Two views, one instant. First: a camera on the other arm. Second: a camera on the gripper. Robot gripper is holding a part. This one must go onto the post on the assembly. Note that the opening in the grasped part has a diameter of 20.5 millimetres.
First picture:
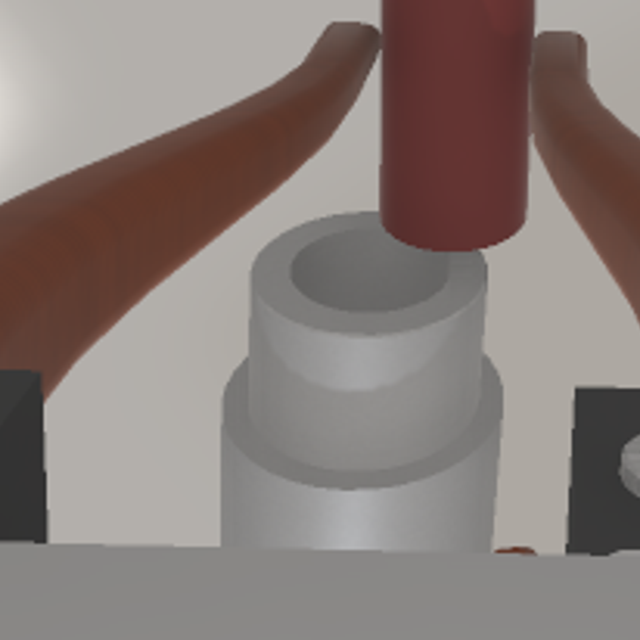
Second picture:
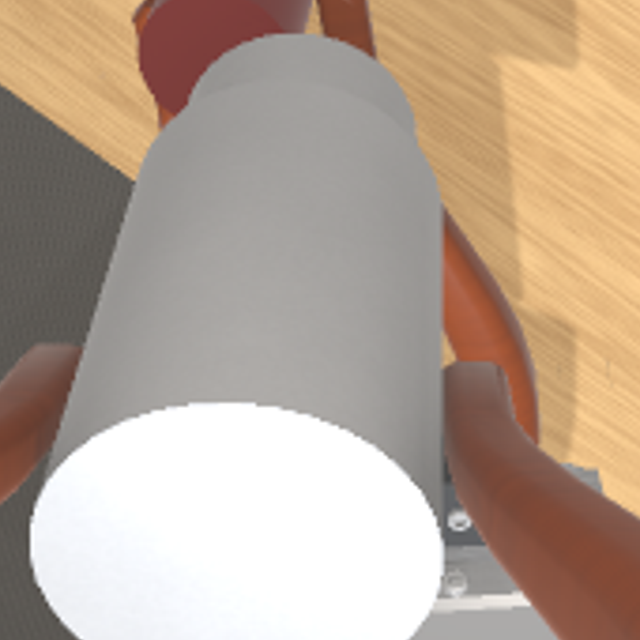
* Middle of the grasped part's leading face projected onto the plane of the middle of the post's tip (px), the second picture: (303, 128)
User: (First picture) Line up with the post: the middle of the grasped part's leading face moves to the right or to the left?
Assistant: Right
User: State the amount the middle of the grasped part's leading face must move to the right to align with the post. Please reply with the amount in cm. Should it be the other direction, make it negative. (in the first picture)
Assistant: 1.08
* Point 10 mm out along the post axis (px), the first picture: (452, 276)
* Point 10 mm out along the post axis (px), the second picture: (203, 98)
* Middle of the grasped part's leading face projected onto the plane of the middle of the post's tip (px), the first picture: (371, 251)
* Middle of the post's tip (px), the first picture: (453, 212)
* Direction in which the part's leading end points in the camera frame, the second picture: [-0.03, -0.56, 0.82]
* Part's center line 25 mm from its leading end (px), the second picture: (285, 243)
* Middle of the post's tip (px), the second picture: (215, 62)
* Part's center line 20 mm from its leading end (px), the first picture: (365, 399)
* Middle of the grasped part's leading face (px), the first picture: (371, 267)
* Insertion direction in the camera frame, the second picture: [0.01, -0.55, 0.84]
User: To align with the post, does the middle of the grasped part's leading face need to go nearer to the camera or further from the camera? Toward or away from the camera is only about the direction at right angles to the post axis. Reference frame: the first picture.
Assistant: Further
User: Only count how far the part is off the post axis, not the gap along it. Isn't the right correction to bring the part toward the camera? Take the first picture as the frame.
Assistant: No
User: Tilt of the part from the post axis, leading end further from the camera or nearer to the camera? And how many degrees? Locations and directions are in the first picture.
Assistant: Further, 1 degree
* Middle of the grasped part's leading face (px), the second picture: (301, 136)
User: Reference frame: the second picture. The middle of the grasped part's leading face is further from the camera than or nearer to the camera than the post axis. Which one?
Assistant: Further
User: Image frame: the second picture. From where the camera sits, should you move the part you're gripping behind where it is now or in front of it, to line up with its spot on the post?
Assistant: In front
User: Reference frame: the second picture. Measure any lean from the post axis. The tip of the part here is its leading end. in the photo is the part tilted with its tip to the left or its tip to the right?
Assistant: left
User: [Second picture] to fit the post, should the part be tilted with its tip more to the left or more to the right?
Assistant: right
